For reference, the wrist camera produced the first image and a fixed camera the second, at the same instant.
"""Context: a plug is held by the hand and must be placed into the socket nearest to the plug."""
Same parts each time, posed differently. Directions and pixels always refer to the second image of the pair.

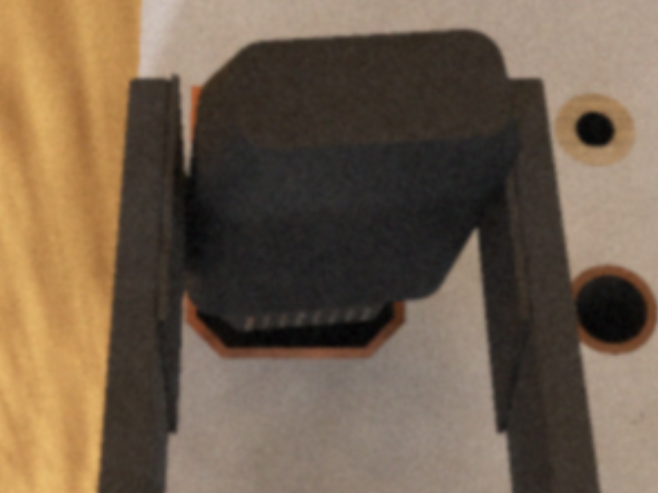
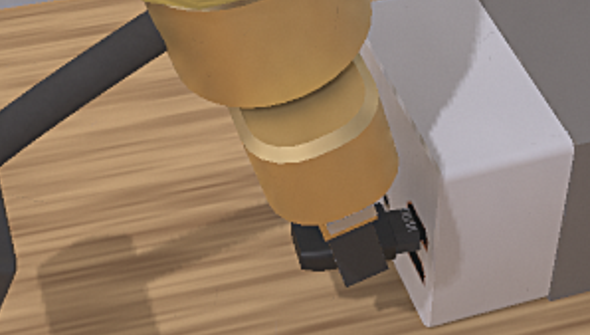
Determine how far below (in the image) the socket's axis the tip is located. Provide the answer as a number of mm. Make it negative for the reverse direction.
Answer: 0.6
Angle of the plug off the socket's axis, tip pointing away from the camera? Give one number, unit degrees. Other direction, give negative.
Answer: -4
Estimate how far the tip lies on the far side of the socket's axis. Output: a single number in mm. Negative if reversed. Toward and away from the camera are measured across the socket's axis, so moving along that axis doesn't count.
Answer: 1.6
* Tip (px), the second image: x=413, y=226
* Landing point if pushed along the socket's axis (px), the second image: x=416, y=225

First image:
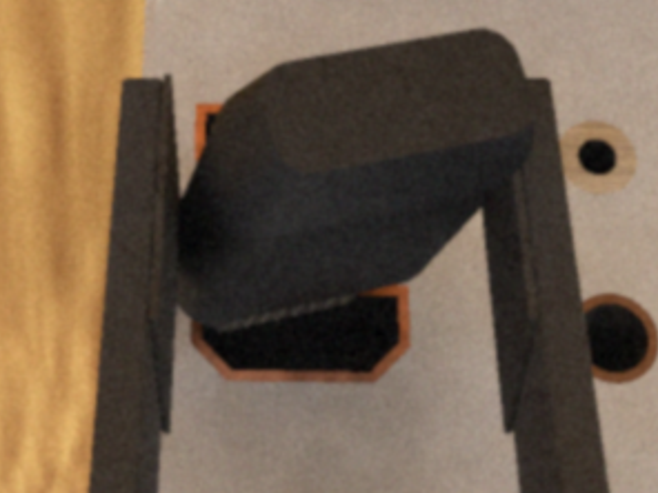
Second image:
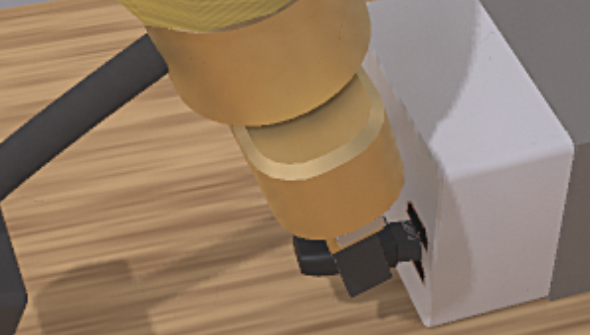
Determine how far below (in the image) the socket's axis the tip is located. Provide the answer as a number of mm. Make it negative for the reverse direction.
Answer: 4.8
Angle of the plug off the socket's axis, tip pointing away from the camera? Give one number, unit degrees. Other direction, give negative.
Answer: -4
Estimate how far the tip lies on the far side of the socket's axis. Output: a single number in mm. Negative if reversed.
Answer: 1.9
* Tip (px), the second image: x=415, y=237
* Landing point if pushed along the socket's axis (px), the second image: x=419, y=236

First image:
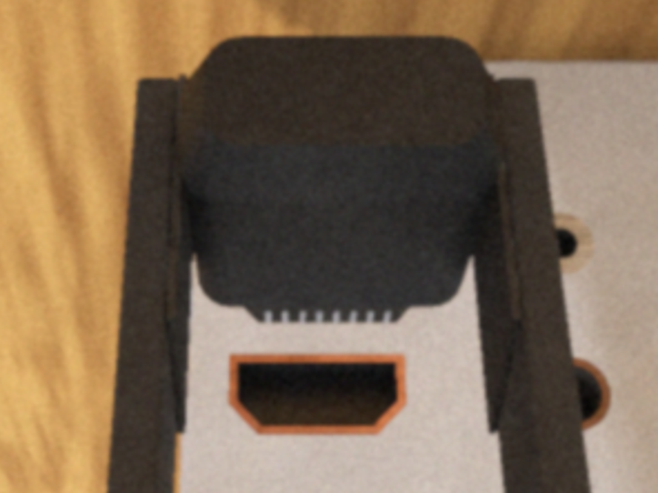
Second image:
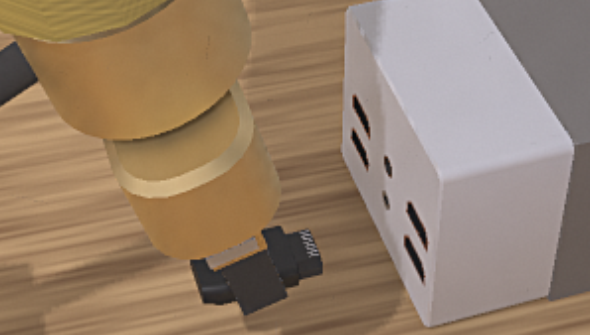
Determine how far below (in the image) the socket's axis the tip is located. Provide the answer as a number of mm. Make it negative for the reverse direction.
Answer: 0.0
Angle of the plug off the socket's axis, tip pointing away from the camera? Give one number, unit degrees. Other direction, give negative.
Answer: 0
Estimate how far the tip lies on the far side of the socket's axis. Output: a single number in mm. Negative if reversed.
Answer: 0.0
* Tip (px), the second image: x=315, y=248
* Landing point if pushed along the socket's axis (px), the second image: x=417, y=223

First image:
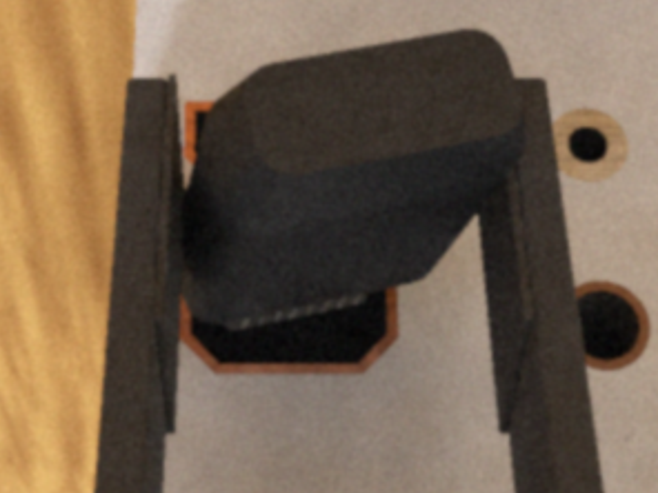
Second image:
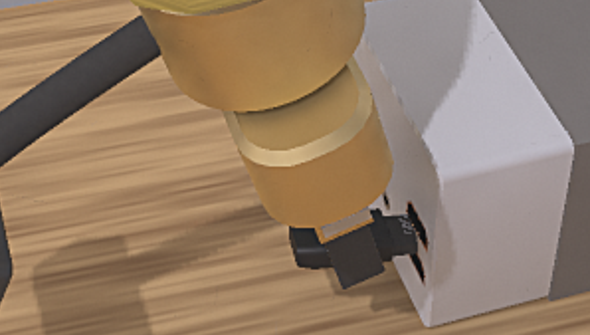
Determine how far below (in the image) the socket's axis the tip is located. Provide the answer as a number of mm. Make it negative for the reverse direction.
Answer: 2.4
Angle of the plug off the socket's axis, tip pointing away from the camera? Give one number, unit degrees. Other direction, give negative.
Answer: -4
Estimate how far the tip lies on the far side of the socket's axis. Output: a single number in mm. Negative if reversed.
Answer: 2.9
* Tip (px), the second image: x=411, y=231
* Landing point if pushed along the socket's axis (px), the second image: x=416, y=230

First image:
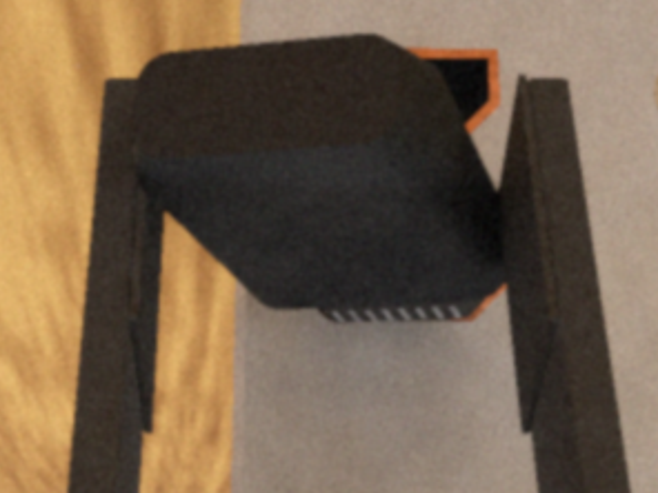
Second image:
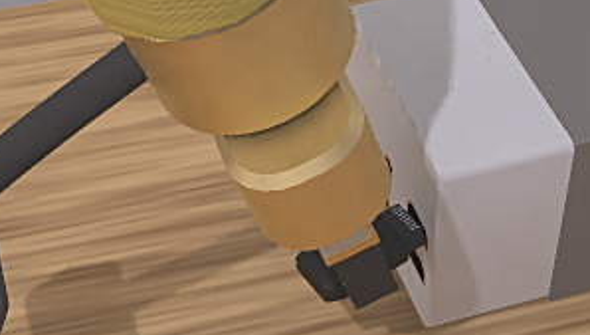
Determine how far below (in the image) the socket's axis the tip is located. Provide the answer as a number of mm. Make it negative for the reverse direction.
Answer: -1.3
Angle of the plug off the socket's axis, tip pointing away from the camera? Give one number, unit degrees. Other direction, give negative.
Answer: 8
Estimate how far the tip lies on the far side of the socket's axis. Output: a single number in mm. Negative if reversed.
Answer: -1.6
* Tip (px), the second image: x=410, y=221
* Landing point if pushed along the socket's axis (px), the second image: x=417, y=219

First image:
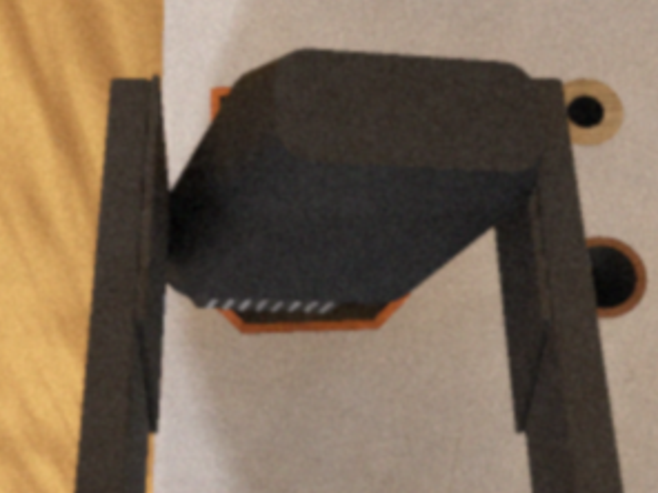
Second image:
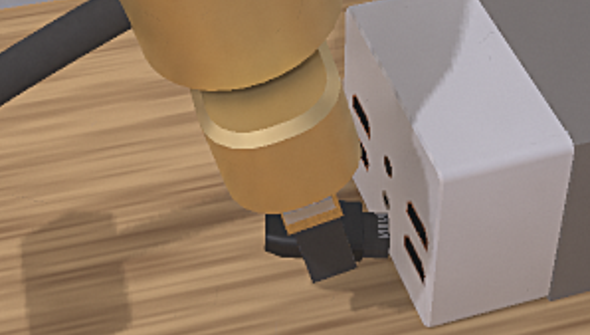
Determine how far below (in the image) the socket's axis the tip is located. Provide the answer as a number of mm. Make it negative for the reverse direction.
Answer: 0.9
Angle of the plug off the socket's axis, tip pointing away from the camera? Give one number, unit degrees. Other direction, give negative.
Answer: -8
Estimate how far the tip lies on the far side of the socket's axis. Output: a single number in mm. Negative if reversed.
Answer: -5.0
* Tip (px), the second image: x=388, y=233
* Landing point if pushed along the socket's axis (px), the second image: x=421, y=224
